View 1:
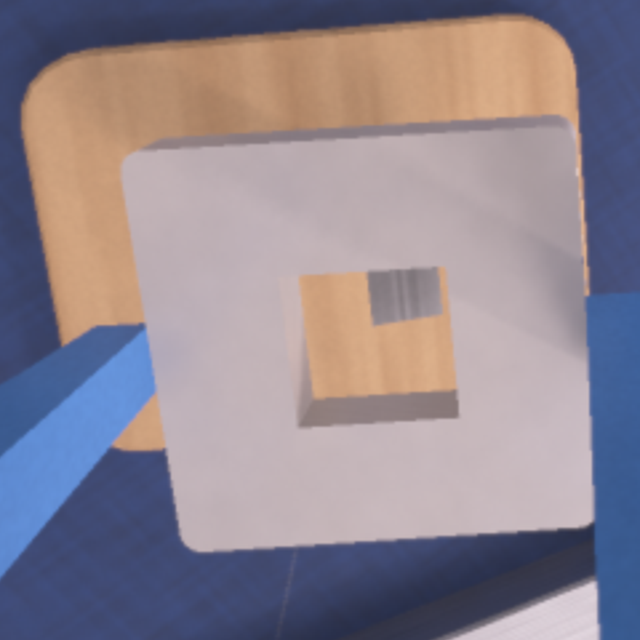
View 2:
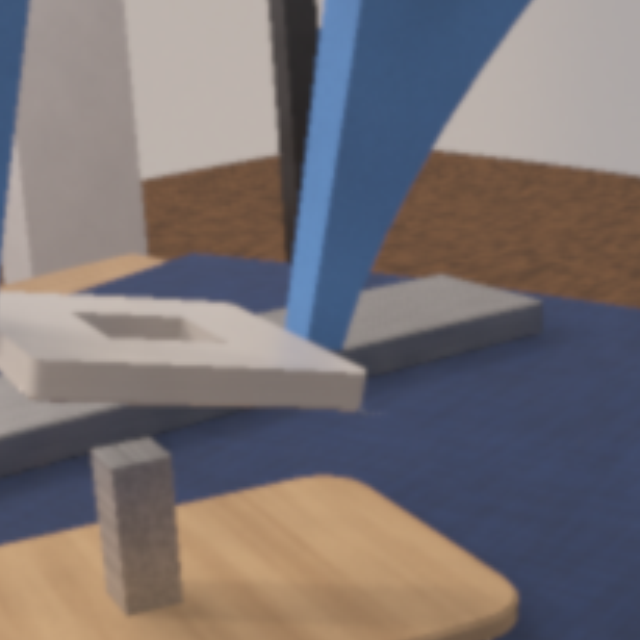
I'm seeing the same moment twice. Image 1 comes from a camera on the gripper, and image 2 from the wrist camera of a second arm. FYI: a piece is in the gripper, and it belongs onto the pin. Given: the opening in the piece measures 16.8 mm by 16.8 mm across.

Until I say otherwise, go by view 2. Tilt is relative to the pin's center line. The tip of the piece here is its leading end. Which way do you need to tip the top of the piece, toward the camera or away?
toward
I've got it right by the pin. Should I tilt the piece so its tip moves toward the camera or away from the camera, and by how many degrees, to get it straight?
Tip away from the camera, 4°
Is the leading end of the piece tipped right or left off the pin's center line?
left
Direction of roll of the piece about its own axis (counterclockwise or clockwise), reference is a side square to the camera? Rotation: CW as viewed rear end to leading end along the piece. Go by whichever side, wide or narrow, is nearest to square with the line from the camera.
counterclockwise
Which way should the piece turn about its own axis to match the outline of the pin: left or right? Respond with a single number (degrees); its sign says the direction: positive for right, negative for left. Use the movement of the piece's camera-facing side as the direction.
0
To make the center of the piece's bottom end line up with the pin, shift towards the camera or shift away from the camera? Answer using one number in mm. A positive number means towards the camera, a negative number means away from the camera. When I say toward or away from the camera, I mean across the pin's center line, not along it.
-2
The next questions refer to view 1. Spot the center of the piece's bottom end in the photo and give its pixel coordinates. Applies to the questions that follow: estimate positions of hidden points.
x=382, y=323
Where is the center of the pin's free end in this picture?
x=404, y=288
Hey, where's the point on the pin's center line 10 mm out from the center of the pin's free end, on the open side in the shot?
x=405, y=327
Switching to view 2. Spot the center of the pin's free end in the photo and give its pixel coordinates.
x=130, y=452
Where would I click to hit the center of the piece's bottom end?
x=143, y=362
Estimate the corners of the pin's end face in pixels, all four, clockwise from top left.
x=90, y=449, x=148, y=437, x=171, y=456, x=111, y=468
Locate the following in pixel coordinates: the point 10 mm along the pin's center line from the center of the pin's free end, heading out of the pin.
x=123, y=384
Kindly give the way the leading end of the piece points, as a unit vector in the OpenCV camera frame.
[-0.11, 0.93, 0.36]
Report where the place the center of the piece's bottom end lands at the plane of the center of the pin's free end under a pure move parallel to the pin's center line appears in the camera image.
x=152, y=455
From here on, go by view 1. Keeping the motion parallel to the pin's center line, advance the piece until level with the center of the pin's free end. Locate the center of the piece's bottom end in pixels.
x=384, y=271
